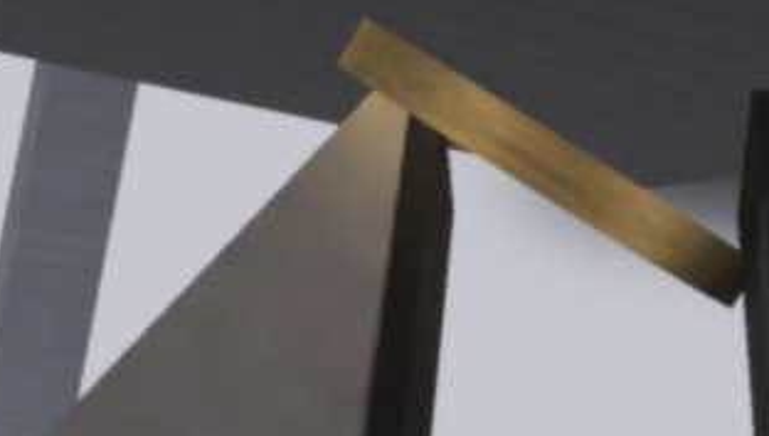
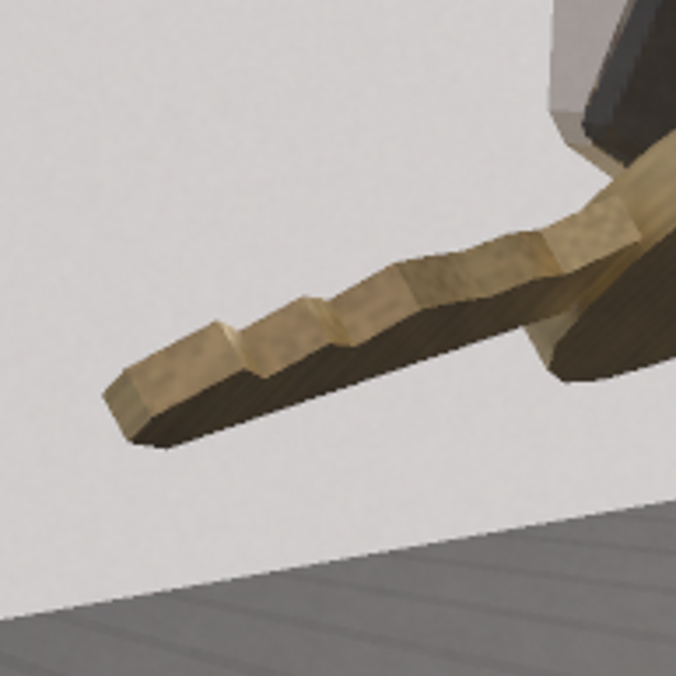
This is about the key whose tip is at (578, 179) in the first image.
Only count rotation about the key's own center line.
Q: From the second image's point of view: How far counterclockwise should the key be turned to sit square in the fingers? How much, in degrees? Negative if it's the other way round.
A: -31
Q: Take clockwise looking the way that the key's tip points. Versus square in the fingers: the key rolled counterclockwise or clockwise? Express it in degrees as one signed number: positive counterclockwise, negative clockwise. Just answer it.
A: -31
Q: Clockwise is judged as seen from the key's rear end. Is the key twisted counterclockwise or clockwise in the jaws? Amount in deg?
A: 31 deg clockwise
